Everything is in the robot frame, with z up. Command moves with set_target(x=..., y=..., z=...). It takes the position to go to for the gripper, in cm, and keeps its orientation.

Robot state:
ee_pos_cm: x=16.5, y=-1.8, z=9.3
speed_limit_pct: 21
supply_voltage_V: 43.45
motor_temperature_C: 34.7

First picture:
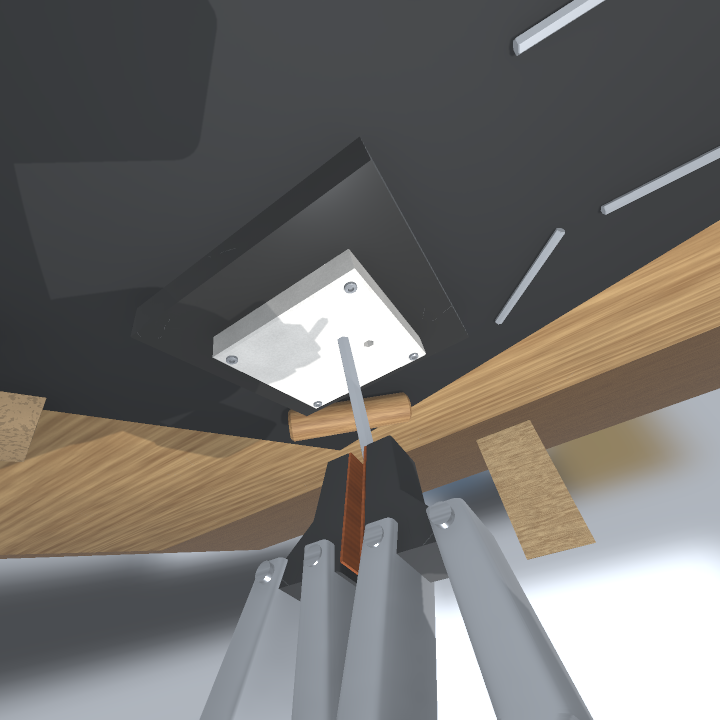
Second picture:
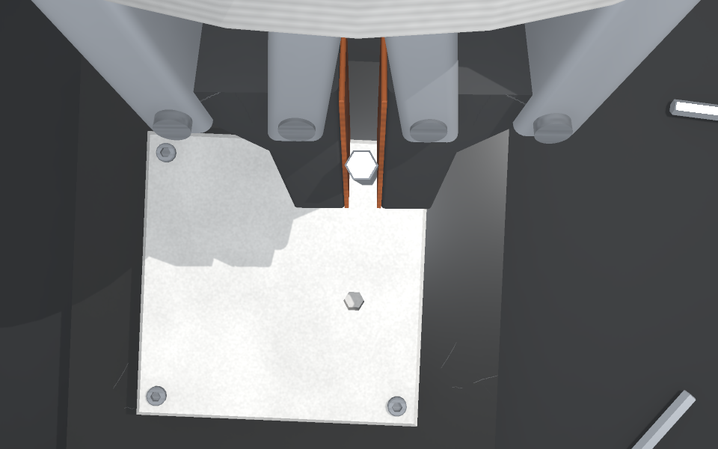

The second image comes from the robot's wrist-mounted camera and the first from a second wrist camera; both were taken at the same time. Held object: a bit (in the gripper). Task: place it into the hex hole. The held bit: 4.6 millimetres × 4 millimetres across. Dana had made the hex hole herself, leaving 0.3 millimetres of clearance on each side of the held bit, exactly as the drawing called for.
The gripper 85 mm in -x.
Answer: set_target(x=8.0, y=-1.8, z=9.3)
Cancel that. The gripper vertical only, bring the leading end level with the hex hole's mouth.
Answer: set_target(x=16.5, y=-1.8, z=7.6)
